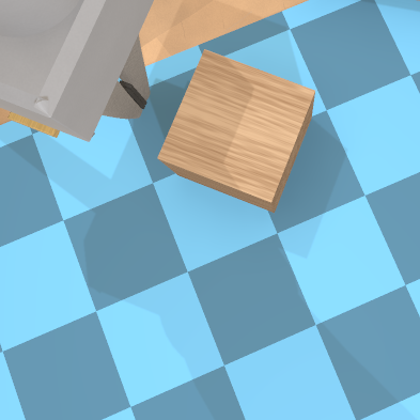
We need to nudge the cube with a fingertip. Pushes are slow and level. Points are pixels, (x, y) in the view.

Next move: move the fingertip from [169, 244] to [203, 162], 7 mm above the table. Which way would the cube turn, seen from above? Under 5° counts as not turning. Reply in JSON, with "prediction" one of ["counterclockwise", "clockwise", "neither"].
{"prediction": "clockwise"}
